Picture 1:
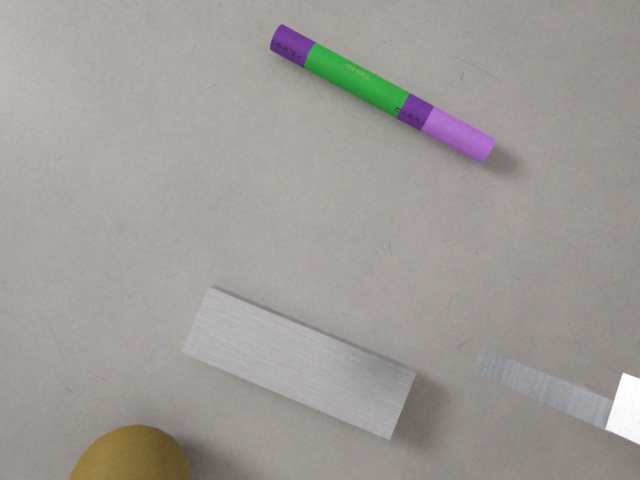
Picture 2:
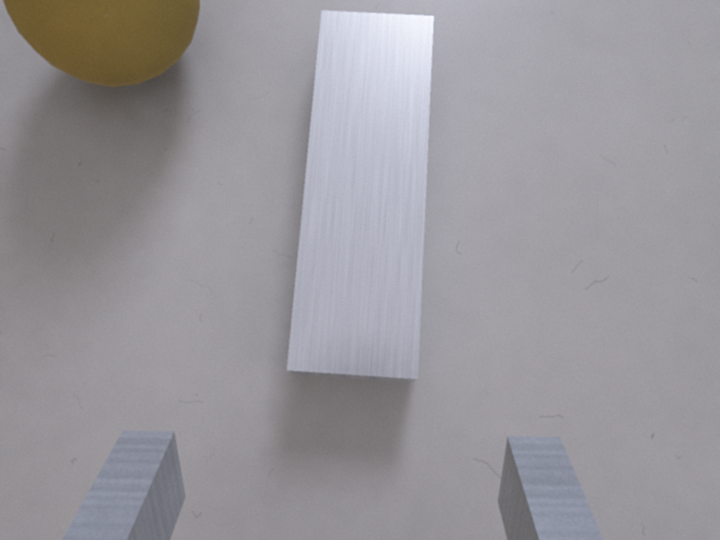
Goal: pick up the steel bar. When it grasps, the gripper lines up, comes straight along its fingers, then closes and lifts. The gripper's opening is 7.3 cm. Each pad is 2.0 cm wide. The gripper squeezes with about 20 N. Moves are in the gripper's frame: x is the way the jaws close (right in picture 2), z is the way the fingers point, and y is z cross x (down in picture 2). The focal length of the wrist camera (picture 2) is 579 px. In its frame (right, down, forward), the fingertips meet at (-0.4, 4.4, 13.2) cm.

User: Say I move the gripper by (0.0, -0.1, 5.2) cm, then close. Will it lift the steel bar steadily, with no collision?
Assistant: No.
